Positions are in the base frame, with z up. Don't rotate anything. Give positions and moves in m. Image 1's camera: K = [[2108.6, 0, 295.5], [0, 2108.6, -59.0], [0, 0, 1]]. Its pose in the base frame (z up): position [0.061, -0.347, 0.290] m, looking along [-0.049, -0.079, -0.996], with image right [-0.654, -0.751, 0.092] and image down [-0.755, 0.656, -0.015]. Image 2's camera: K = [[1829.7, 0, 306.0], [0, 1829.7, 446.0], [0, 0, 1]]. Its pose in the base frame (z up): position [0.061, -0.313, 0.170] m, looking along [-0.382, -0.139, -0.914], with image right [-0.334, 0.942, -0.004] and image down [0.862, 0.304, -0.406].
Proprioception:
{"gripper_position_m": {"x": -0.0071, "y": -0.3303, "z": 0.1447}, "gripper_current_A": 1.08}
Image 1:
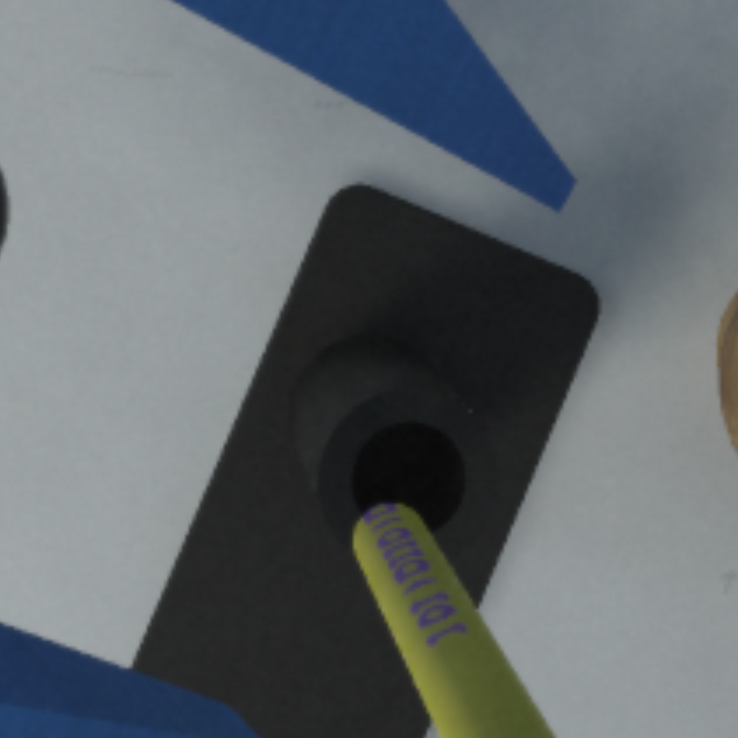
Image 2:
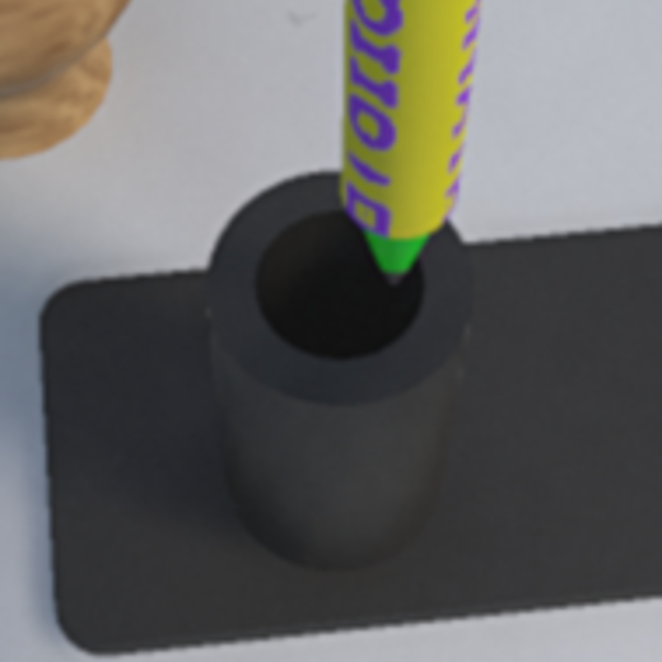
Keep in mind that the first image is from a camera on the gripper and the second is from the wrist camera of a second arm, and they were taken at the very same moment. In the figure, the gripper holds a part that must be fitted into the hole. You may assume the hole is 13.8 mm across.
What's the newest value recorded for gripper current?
1.08 A
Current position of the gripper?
{"x": -0.0071, "y": -0.3303, "z": 0.1447}
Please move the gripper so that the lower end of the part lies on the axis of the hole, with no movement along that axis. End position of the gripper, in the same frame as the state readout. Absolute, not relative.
{"x": -0.0092, "y": -0.3352, "z": 0.1447}
